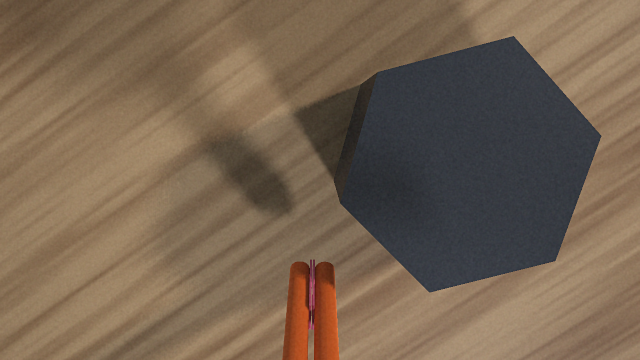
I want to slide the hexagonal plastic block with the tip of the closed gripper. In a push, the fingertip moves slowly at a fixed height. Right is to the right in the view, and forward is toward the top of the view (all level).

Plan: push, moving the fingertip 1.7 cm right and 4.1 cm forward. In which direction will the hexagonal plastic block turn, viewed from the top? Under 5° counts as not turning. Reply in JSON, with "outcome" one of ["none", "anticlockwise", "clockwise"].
{"outcome": "clockwise"}

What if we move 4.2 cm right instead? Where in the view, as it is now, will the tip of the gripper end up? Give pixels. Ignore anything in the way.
(436, 270)

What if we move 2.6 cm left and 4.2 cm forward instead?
(232, 146)
